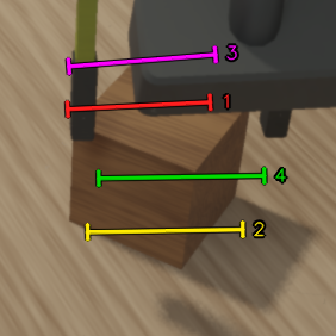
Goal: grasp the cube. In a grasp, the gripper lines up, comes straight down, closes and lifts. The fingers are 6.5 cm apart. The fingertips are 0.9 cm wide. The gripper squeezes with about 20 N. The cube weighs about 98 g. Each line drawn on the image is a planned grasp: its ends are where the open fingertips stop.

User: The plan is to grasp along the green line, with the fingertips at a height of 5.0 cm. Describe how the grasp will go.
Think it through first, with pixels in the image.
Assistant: Open fingertips: [98, 178] and [264, 175]
Way in: clear.
The fingers overlap it by 0.5 cm from their tips.
They meet a corner or a slope.
That's too steep for friction to hold.
Answer: It slips out as the fingers close.
